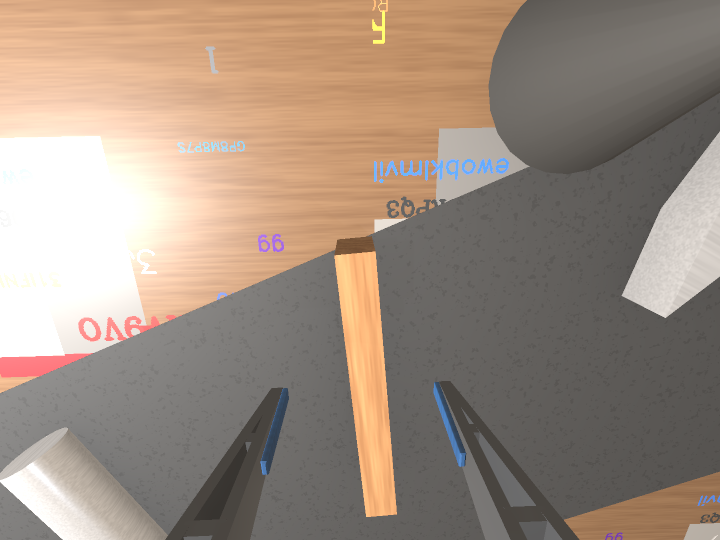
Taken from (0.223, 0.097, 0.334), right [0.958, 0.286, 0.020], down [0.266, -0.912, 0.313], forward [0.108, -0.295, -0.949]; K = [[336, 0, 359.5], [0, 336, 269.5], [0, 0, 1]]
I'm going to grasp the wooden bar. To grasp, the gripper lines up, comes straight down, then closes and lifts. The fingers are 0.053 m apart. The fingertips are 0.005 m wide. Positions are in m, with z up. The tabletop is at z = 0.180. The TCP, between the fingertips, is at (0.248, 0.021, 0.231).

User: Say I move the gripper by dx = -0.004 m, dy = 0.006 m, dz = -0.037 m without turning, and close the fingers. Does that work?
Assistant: Yes
